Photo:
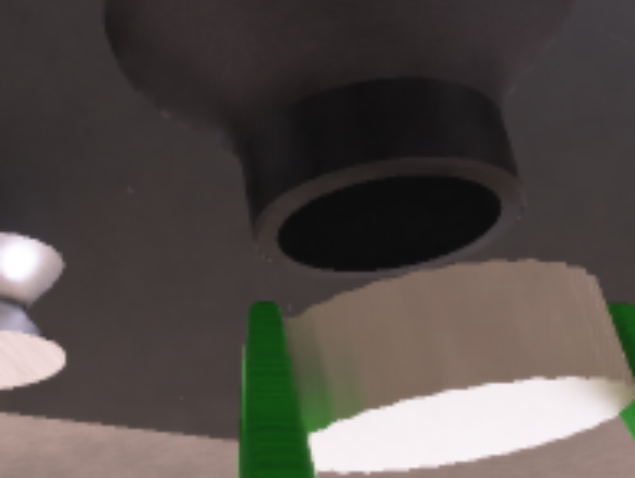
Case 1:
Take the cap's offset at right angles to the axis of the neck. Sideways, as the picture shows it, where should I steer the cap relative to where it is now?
Further left
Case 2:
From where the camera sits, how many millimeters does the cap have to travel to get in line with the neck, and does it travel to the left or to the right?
2.6 mm, to the left
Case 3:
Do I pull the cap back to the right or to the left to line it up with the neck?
left
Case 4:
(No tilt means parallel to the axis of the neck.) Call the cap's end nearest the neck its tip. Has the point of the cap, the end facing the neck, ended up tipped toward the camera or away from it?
Toward the camera
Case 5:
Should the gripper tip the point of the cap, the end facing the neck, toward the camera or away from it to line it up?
Away from it
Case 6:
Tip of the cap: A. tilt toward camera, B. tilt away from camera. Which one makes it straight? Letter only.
B
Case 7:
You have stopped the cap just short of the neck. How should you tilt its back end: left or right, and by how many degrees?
Left, 2.6°
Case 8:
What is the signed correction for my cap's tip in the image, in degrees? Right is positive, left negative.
2.6°
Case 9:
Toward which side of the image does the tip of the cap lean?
Left
